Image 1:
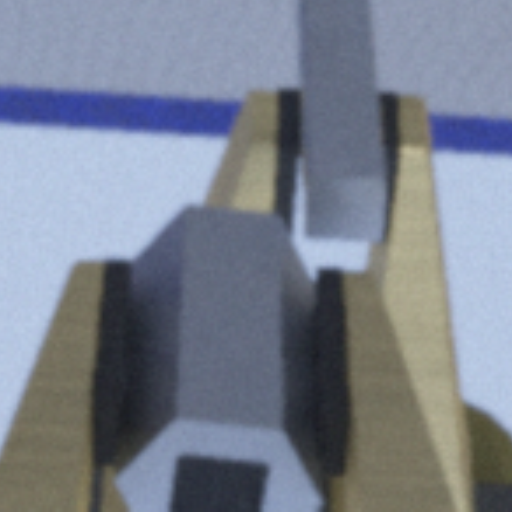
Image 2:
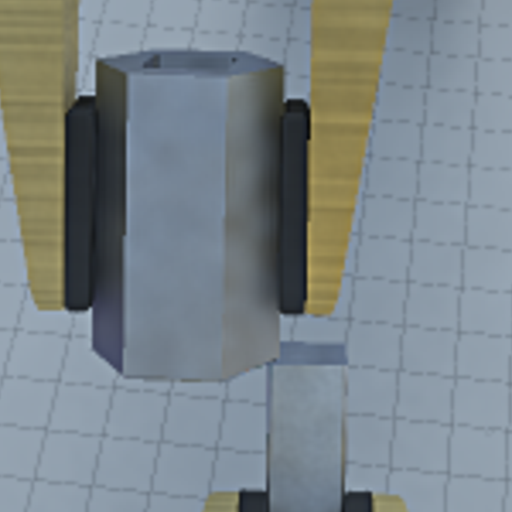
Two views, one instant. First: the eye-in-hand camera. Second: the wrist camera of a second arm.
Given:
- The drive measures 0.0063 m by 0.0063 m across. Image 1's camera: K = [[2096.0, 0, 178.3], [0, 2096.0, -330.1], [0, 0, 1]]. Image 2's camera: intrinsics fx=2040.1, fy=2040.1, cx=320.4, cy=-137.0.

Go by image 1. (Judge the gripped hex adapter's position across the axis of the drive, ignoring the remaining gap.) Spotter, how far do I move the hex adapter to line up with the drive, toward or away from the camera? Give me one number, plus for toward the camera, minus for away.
+4.9 mm
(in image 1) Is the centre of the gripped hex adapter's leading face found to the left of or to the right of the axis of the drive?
Left
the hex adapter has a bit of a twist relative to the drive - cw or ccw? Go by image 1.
cw
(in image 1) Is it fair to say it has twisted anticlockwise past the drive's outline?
No
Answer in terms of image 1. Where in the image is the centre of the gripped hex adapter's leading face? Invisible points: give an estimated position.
[222, 268]
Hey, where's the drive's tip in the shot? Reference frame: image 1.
[344, 210]
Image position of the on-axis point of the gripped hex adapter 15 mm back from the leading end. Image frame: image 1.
[220, 406]
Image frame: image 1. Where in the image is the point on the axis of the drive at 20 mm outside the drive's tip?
[355, 393]
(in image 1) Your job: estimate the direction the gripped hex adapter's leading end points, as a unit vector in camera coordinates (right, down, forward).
[0.03, -0.43, 0.90]
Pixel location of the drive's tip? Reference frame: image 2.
[308, 353]
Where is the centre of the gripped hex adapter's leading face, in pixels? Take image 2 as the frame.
[185, 357]
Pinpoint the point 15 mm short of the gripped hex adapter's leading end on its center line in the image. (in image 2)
[188, 167]
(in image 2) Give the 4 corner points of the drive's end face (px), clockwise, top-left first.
[269, 341], [346, 342], [348, 365], [268, 364]
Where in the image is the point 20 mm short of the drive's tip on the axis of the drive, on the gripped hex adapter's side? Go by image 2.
[312, 109]
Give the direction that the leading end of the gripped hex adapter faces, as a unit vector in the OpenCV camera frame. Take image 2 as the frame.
[-0.02, 1.00, 0.05]
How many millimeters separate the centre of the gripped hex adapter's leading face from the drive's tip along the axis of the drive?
1.2 mm
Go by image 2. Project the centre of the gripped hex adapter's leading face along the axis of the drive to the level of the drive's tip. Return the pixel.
[184, 372]
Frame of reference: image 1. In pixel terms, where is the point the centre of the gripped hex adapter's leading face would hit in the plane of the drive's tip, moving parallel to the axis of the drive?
[222, 258]
